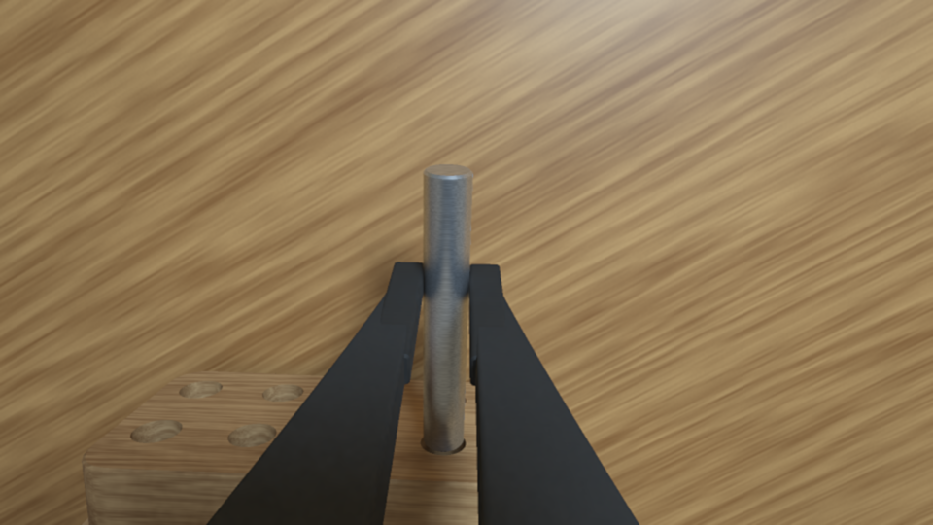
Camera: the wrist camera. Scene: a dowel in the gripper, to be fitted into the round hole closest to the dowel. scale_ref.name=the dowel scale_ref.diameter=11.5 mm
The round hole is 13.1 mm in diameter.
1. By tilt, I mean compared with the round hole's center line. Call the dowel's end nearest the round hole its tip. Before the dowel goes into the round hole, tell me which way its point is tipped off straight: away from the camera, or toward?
Away
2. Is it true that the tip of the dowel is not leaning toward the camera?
Yes
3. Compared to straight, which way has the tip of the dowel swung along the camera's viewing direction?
Away from the camera
